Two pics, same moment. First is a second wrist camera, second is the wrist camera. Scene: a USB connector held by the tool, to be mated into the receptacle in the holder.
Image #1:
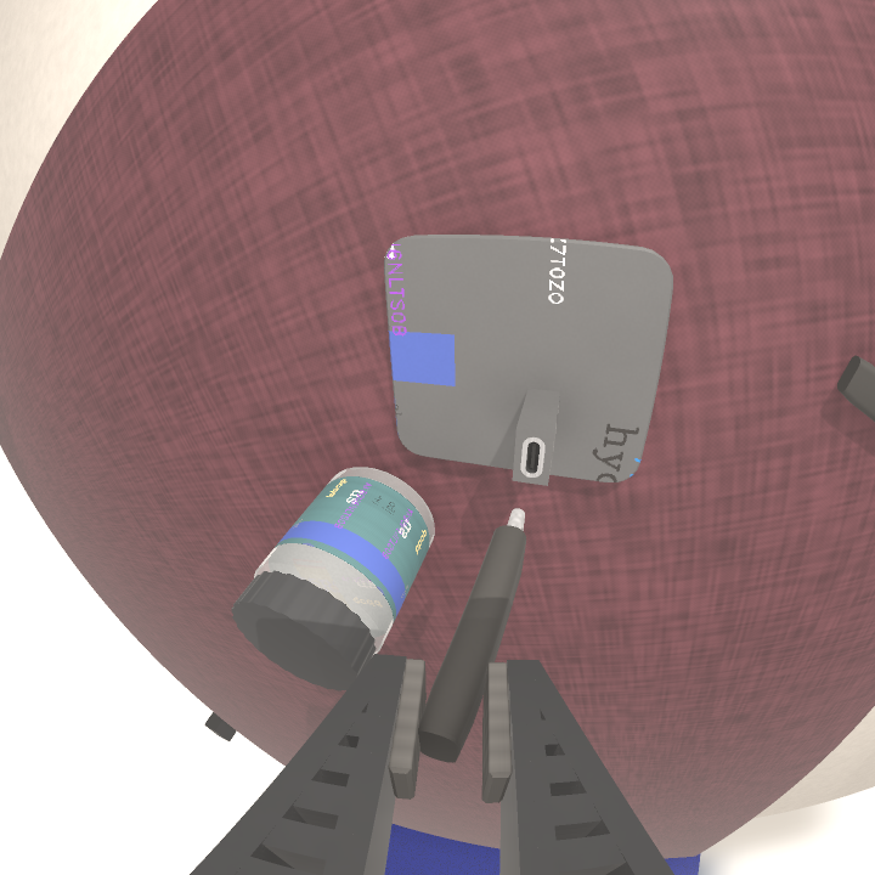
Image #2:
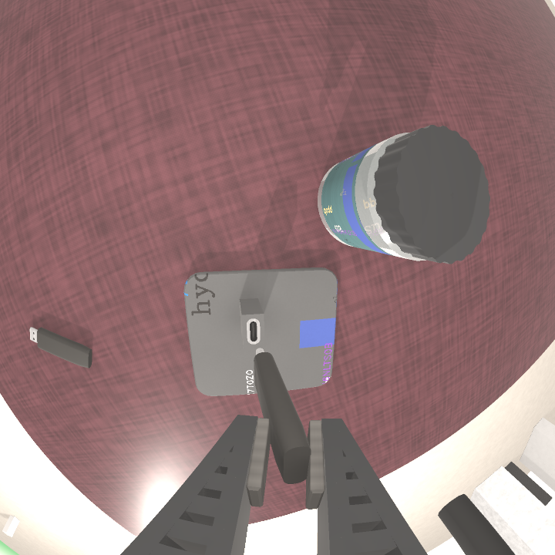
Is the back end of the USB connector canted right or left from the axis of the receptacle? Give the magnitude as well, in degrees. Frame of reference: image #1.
2 degrees left

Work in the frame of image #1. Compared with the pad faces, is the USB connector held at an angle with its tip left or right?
right

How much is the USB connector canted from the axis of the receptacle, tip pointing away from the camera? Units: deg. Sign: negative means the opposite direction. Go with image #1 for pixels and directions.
0

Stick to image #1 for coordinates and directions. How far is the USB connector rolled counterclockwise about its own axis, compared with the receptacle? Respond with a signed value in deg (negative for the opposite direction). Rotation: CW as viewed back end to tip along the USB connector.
0
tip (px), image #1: [517, 524]
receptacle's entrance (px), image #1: [532, 458]
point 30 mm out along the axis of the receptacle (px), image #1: [509, 553]
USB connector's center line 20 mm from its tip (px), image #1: [489, 610]
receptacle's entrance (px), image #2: [253, 331]
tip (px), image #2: [260, 359]
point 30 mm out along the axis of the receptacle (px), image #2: [263, 371]
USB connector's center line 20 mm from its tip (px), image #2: [272, 397]
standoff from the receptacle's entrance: 22.6 mm
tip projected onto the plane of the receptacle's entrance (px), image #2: [253, 331]
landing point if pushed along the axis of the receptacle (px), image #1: [532, 458]
